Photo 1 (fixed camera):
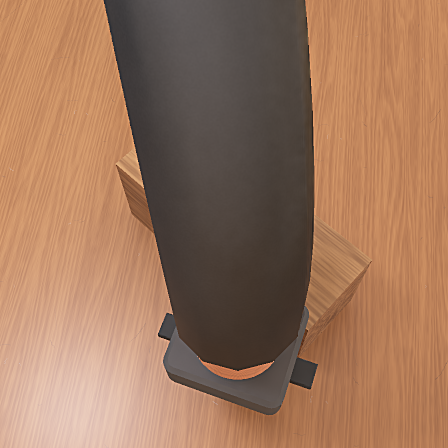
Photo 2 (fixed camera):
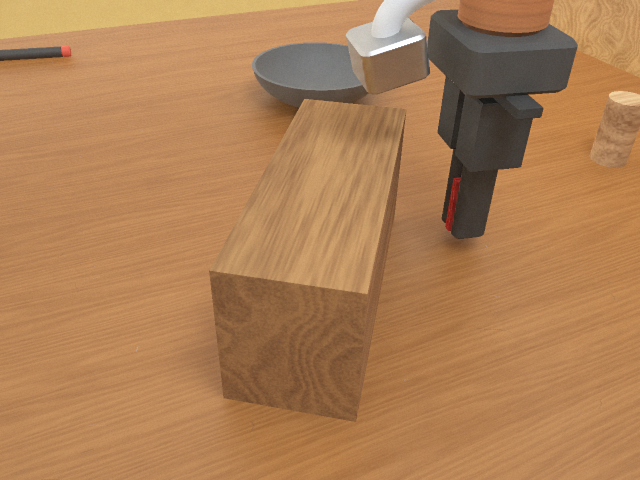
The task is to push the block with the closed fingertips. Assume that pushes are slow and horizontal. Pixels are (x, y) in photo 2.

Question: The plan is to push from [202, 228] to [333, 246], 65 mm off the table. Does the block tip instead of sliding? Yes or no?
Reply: No
